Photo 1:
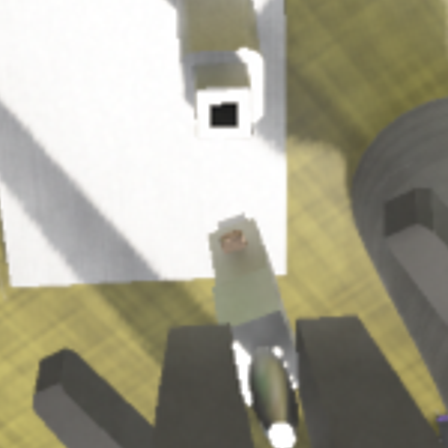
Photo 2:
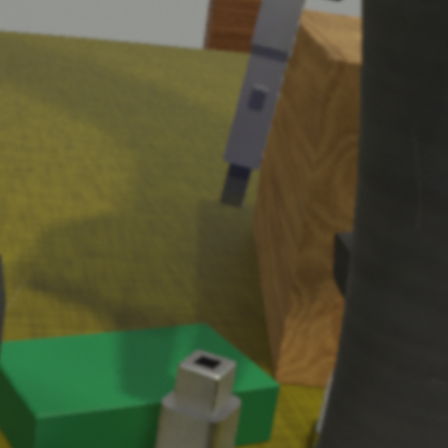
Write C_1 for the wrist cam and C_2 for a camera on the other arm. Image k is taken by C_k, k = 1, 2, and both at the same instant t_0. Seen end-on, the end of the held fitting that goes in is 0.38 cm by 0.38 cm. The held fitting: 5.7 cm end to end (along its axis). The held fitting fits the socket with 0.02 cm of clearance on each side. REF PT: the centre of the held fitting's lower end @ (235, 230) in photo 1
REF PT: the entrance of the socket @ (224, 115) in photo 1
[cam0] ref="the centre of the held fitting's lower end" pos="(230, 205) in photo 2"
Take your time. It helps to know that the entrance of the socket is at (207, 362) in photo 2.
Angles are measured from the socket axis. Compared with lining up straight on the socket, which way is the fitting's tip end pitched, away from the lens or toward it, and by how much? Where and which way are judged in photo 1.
Away from the lens, 13.5°
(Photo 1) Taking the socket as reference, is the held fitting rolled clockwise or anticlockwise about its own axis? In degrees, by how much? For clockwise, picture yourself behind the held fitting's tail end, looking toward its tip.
Can't tell exactly from this view: somewhere between 0.0° and 30.0° anticlockwise. A closer look or another angle would help.
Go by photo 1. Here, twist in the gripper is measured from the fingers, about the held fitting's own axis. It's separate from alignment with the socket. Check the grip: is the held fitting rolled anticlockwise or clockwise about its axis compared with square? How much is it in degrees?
Unclear from this view: somewhere between 1.0° anticlockwise and 31.0° anticlockwise. A closer look or another angle would help.
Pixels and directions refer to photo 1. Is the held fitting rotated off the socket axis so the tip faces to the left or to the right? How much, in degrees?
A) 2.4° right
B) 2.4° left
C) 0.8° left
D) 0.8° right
B
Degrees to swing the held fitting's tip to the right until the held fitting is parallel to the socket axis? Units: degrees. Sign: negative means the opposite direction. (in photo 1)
2.4
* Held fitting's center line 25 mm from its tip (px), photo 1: (252, 304)
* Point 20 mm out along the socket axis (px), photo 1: (231, 189)
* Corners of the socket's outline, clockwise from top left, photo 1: (208, 102), (238, 101), (239, 127), (209, 128)
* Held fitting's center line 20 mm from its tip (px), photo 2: (261, 90)
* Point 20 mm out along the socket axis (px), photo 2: (223, 257)
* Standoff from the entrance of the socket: 30 mm
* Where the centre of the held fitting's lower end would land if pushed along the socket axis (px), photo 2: (207, 362)
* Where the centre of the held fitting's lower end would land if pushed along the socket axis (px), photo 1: (224, 116)
